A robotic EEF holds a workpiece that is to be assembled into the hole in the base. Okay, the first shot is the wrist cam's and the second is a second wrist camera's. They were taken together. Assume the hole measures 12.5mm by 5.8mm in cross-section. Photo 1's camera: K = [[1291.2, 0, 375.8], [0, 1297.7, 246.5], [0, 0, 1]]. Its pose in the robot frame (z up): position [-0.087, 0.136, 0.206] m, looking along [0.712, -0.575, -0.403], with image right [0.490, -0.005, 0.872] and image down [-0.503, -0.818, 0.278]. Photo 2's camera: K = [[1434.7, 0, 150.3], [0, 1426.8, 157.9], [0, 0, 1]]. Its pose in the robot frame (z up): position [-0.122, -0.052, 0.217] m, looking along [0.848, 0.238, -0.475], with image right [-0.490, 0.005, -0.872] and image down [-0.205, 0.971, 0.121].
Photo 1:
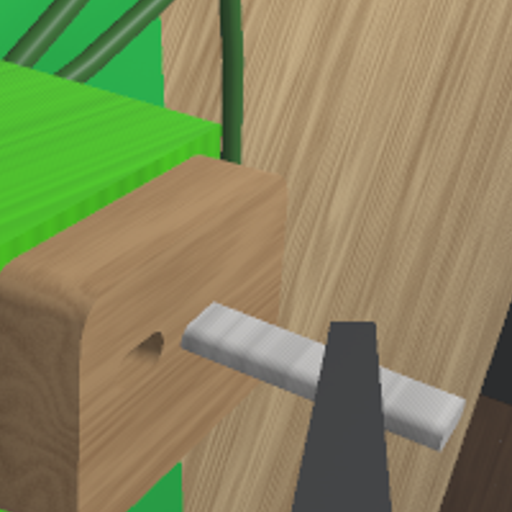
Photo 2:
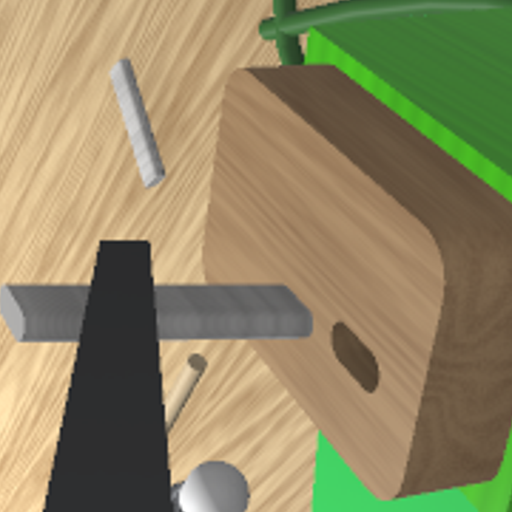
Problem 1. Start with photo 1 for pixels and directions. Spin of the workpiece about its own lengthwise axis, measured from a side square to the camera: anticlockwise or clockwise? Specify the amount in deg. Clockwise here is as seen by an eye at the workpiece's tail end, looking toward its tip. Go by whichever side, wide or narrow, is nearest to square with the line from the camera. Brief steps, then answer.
Across its tip, its midline runs from (197, 337) to (200, 313)
Square to the camera, that would run from (193, 338) to (204, 312)
So it's rolled about 35° anticlockwise
Answer: Anticlockwise, 35°

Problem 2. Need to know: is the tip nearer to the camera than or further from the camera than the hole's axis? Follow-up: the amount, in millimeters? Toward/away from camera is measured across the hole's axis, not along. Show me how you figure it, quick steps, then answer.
Photo 1: tip at (198, 325), hole at (140, 360)
Photo 2: tip at (294, 311), hole at (354, 356)
Let g be the gap along the axis, d the offset away from photo 1's camera, and s the offset downward in photo 1
s ≈ -7.3 mm
In photo 1 it looks 6.6 mm out along the axis: 0.9 g + 0.44 d + 0.01 s = 6.6
In photo 2 it looks -7.3 mm across the axis (down is positive): -0.93 d - 0.37 s = -7.3
Solving: g = 2.2 mm, d = 10.8 mm
Answer: Further, 10.8 mm

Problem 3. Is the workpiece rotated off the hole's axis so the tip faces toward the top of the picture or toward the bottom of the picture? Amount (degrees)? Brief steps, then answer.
Tip at (198, 325)
30 mm back along its center line: (382, 397)
If it were straight, that would be at (384, 379)
The difference has a component of 17.5 px toward the bottom of the picture
At about 7.05 px/mm, that's 17.5 / 7.05 = 2.5 mm
Its tail end leans asin(2.5 / 30) = 5° that way, so its tip points toward the top of the picture
Answer: Up, 5°

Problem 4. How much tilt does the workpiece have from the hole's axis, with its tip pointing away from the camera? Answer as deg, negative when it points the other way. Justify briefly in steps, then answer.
Tip at (198, 325)
30 mm back along its center line: (382, 397)
If it were straight, that would be at (384, 379)
The difference has a component of 4.4 px further from the camera
At about 1.89 px/mm, that's 4.4 / 1.89 = 2.3 mm
Its tail end leans asin(2.3 / 30) = 4° that way, so its tip points nearer to the camera
Answer: -4
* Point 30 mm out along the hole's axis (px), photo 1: (334, 420)
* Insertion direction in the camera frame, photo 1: [-0.92, -0.24, 0.30]
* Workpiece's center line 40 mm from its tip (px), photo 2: (17, 312)
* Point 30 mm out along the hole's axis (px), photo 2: (142, 386)
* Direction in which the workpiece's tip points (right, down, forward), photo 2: [0.91, 0.04, 0.40]
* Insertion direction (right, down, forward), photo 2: [0.92, -0.07, 0.38]
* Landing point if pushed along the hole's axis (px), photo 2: (308, 309)
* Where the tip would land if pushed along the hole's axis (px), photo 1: (186, 321)

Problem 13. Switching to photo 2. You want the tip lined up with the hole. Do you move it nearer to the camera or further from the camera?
Nearer

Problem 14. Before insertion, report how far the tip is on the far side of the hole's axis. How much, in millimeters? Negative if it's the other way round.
10.8

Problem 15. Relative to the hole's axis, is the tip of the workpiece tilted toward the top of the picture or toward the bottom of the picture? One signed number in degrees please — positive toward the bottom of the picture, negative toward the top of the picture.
6

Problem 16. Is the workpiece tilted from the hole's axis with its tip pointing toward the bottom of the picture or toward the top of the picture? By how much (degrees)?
Down, 6°
